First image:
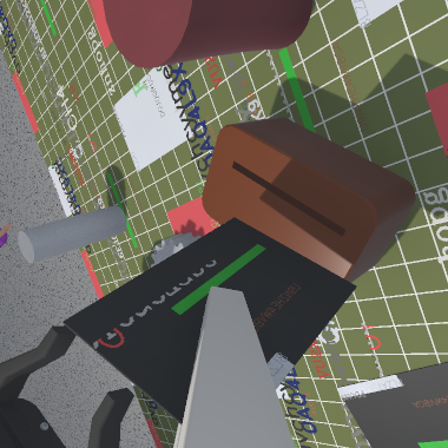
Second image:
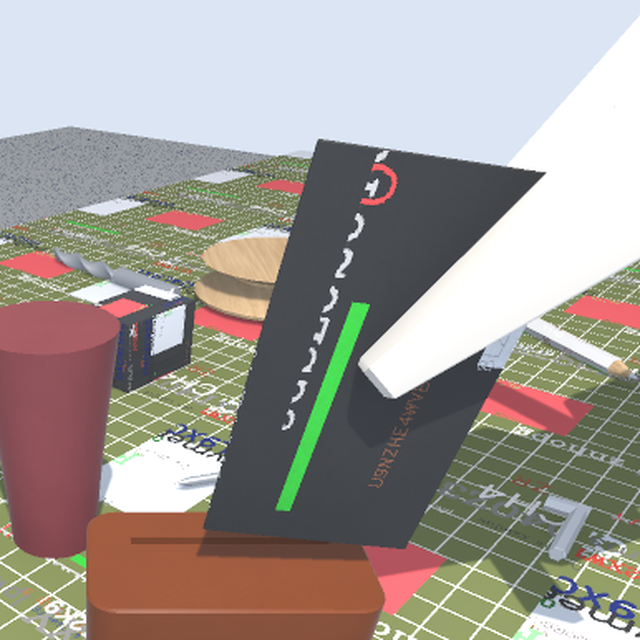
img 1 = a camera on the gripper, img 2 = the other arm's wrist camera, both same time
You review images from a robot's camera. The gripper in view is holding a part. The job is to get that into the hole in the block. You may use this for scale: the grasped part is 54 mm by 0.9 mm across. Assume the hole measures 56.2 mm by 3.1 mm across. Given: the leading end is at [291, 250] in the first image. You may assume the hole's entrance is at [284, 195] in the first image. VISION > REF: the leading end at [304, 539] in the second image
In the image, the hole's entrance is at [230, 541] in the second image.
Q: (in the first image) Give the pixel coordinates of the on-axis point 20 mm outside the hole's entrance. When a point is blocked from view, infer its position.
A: [253, 207]

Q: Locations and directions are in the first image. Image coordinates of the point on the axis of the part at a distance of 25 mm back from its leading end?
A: [258, 277]

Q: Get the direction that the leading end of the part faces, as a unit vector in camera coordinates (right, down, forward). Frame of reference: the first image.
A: [0.62, -0.40, 0.68]

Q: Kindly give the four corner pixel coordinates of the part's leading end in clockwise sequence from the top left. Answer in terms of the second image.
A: [207, 528], [398, 547], [399, 549], [208, 530]

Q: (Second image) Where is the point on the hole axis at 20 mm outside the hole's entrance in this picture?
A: [240, 479]

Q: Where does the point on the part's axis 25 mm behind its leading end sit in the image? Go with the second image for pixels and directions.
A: [339, 455]

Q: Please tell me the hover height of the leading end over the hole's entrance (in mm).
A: 9.7 mm

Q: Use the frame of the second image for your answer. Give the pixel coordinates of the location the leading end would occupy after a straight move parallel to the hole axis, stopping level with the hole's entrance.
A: [297, 568]

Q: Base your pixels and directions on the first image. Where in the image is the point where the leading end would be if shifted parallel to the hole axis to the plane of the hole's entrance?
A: [305, 242]

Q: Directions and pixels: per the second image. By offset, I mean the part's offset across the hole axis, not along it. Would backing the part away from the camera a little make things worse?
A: No

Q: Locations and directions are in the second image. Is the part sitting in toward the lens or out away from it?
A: in

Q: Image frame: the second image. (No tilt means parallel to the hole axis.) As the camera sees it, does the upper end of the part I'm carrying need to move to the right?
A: No

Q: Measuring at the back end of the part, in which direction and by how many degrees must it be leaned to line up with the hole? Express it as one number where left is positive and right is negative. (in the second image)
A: +7.8°

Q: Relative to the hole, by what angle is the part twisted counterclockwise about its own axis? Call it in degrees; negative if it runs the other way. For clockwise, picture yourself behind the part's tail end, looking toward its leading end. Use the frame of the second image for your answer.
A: 1.1

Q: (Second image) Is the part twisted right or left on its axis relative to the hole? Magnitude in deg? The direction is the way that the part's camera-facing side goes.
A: right, 1.1 degrees

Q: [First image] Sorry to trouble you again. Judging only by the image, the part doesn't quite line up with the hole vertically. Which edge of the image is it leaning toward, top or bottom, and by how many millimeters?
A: Bottom, 20.4 mm
